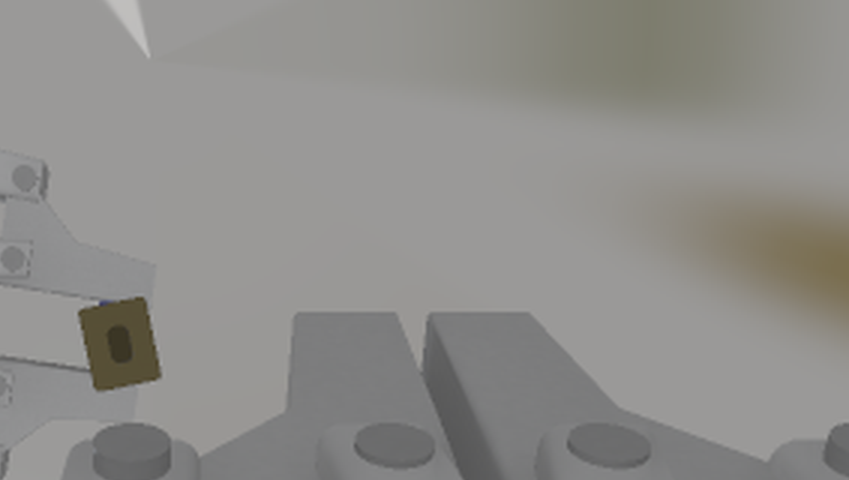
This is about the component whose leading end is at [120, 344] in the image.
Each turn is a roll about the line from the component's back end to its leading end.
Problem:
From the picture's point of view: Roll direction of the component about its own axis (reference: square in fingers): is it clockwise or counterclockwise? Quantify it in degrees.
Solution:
Counterclockwise, 20 deg
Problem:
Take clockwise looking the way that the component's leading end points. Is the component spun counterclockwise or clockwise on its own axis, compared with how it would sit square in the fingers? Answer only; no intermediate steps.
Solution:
Clockwise
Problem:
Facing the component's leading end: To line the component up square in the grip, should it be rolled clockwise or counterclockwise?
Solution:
Clockwise
